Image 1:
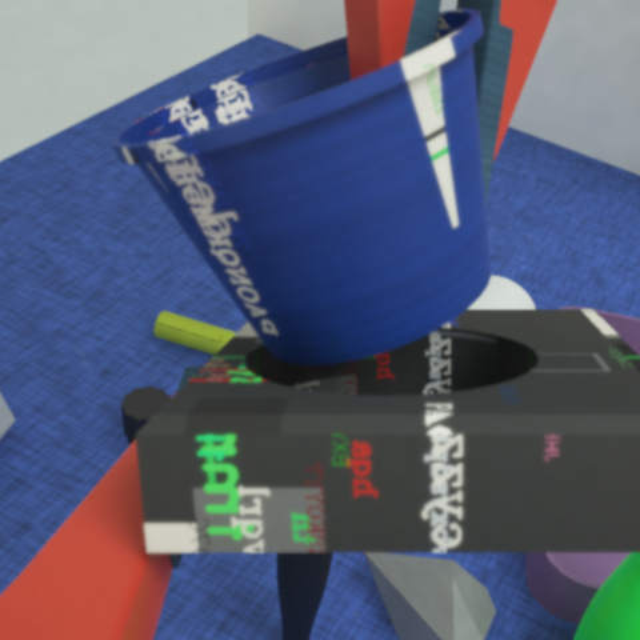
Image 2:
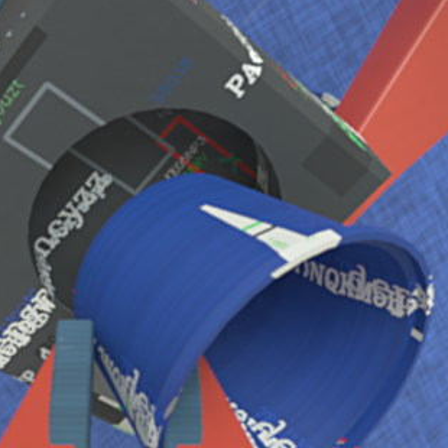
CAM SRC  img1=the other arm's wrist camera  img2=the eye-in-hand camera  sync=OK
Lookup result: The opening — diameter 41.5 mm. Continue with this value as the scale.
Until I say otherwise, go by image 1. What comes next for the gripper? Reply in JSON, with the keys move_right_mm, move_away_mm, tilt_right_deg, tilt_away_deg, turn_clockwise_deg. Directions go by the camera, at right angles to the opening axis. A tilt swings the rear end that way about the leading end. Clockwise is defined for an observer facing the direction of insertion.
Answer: {"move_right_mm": 2.0, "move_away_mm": -2.7, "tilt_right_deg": 18, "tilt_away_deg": 13, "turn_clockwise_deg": 0}
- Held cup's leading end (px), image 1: (377, 302)
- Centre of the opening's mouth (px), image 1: (392, 355)
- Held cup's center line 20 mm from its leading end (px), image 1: (328, 169)
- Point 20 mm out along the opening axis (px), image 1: (390, 211)
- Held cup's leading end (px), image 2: (166, 272)
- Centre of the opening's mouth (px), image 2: (157, 230)
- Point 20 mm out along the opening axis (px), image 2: (187, 302)
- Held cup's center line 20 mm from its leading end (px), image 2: (245, 341)
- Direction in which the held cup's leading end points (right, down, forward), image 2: [-0.56, -0.55, 0.62]
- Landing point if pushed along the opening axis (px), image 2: (157, 248)
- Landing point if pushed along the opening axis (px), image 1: (378, 350)
